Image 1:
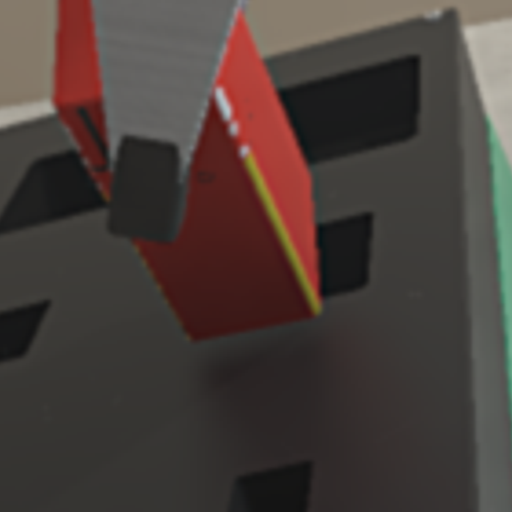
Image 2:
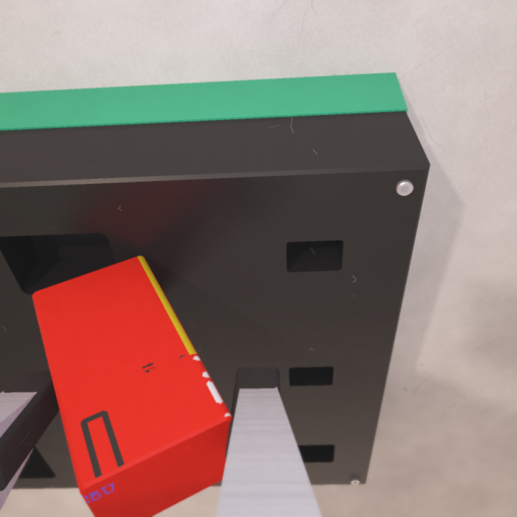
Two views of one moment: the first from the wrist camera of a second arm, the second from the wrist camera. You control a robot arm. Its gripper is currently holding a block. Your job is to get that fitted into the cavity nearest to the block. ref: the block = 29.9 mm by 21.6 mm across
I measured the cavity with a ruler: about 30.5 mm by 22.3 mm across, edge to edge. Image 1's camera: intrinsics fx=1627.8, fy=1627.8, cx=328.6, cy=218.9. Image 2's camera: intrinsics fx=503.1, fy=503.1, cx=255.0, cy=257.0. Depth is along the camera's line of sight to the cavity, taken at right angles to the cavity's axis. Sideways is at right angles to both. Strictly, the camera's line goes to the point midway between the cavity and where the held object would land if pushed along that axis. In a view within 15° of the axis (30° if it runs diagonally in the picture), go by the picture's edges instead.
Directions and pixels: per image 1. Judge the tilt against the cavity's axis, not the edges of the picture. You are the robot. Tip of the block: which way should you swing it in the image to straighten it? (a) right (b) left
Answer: b

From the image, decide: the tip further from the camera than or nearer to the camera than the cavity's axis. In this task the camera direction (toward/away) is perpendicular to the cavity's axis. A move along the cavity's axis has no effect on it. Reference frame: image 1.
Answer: Nearer

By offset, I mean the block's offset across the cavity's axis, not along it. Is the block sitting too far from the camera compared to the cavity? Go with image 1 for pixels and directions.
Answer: No

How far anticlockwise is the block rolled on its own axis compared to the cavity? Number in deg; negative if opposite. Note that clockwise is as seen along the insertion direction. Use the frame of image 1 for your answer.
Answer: 0

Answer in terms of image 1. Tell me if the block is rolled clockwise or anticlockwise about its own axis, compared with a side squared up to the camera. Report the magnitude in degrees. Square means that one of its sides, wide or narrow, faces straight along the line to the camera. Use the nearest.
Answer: 18 degrees clockwise

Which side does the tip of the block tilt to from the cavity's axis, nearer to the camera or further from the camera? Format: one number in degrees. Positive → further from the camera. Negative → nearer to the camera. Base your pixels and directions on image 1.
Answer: 28
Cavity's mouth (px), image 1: [307, 262]
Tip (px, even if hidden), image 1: [250, 256]
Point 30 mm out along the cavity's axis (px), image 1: [254, 100]
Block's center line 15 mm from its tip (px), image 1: [223, 200]
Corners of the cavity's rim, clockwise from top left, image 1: [253, 239], [374, 210], [368, 288], [234, 319]
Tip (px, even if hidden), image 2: [99, 301]
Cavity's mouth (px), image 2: [62, 265]
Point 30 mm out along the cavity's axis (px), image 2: [25, 352]
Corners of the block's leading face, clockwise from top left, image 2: [32, 293], [141, 255], [155, 308], [58, 345]
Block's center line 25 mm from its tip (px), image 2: [124, 364]
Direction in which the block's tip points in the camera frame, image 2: [-0.46, -0.55, 0.70]
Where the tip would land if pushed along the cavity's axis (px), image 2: [106, 280]
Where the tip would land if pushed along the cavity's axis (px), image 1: [265, 300]
